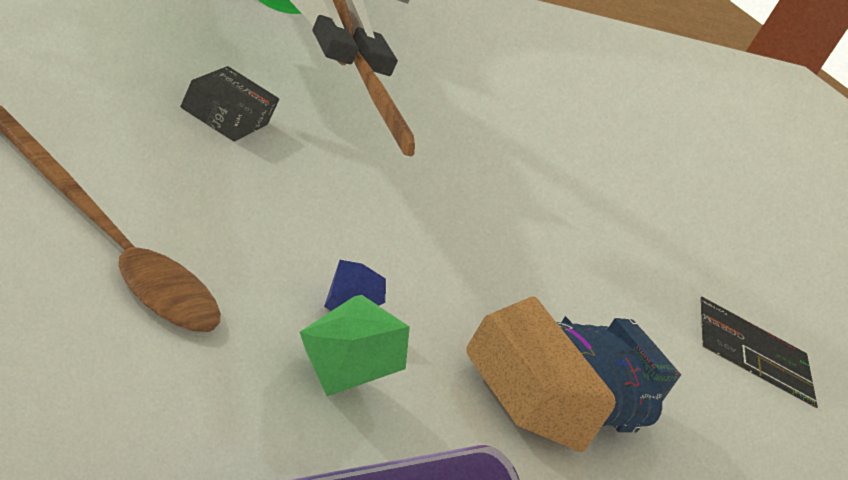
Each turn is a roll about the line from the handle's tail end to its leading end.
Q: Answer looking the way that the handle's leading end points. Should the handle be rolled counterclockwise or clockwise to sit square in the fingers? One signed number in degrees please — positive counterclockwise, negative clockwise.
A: 20
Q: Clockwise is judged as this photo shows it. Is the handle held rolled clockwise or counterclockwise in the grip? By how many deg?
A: Counterclockwise, 20°
